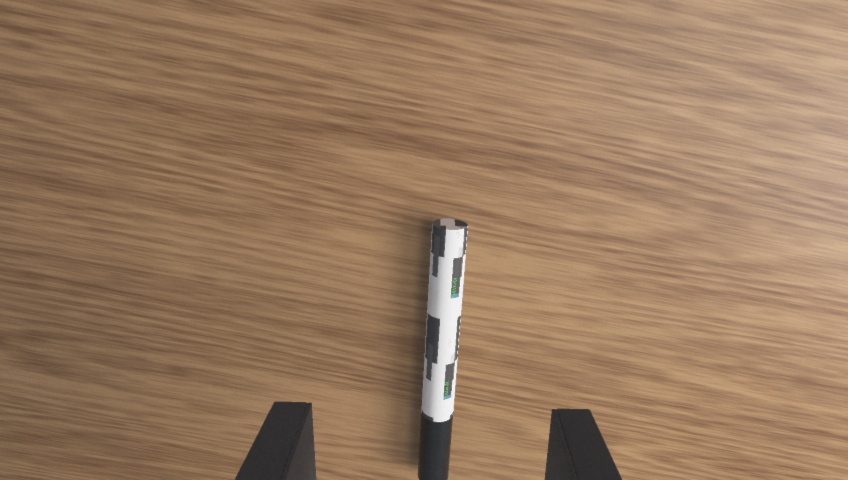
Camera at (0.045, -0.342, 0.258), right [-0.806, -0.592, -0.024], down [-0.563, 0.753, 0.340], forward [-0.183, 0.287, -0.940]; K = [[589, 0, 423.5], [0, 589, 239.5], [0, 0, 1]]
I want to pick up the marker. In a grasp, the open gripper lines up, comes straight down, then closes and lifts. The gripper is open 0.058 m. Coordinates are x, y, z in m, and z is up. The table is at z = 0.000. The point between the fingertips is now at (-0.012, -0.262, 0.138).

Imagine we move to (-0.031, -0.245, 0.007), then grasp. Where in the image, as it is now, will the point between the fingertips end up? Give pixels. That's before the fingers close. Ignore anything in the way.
(446, 303)

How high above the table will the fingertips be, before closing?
0.007 m

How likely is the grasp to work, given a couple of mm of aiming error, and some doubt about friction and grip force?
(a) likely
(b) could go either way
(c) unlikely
a
